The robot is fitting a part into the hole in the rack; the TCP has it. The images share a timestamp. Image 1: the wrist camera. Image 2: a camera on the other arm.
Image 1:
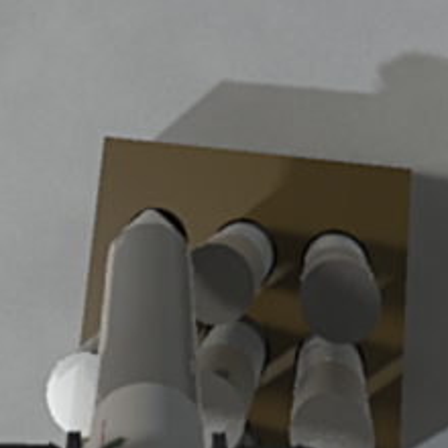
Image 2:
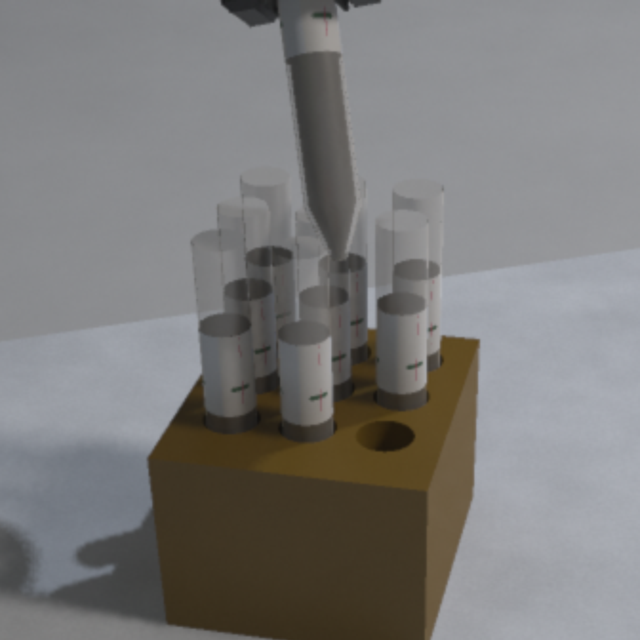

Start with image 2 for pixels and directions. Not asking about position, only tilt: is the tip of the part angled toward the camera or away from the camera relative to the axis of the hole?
Toward

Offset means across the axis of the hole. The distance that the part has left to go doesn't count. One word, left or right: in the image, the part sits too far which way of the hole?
left

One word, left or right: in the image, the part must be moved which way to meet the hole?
right

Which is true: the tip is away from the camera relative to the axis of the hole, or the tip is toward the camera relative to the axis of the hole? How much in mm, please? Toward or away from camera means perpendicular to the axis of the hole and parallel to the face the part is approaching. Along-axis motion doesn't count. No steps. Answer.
Toward, 6 mm

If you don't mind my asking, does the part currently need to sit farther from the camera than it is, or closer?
farther

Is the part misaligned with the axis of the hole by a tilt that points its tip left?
No

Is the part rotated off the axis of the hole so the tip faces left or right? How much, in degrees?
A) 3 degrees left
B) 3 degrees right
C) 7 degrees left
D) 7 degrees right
D
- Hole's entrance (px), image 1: (156, 241)
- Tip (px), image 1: (150, 218)
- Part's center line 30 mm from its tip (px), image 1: (147, 390)
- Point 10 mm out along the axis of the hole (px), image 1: (144, 246)
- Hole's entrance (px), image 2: (385, 435)
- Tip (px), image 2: (339, 260)
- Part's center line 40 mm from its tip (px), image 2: (309, 27)
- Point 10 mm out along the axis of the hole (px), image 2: (385, 391)
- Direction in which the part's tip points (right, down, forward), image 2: [0.13, 0.98, 0.12]
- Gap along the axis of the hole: 40 mm
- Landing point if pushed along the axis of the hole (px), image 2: (343, 451)
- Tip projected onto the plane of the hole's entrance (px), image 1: (196, 204)
